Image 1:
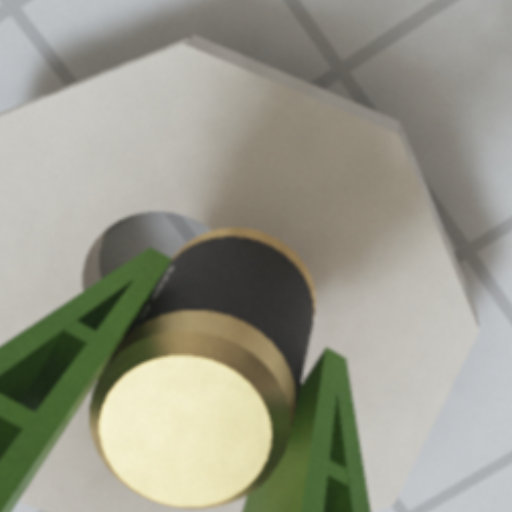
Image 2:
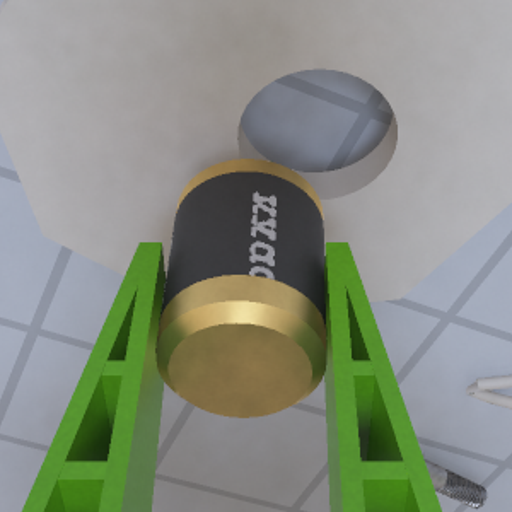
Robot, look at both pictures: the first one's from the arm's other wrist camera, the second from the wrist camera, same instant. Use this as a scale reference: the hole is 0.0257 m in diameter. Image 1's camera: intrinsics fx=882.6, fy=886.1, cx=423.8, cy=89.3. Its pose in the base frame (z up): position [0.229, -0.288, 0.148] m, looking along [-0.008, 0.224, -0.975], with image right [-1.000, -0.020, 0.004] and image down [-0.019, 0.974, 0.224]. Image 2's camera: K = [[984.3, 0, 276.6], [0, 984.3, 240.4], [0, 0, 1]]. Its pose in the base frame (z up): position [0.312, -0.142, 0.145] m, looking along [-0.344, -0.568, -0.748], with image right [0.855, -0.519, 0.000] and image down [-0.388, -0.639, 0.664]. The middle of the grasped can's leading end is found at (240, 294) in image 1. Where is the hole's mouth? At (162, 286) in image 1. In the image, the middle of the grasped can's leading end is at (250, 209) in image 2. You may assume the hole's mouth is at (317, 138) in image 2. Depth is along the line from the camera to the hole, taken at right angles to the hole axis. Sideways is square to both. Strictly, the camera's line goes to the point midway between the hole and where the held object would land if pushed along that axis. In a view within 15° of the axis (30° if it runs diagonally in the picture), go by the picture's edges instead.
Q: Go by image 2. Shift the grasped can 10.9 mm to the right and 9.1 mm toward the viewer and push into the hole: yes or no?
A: Yes. It's already straight, so go ahead.
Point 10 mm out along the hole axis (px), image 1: (143, 316)
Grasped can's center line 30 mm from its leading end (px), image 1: (194, 409)
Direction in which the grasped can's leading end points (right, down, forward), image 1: [-0.02, -0.23, 0.97]
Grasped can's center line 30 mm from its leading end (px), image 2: (241, 348)
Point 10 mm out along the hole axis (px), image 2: (319, 176)
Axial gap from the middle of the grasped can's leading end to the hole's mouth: 6.8 mm
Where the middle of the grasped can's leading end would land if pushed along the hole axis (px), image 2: (251, 183)
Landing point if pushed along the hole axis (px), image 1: (249, 275)
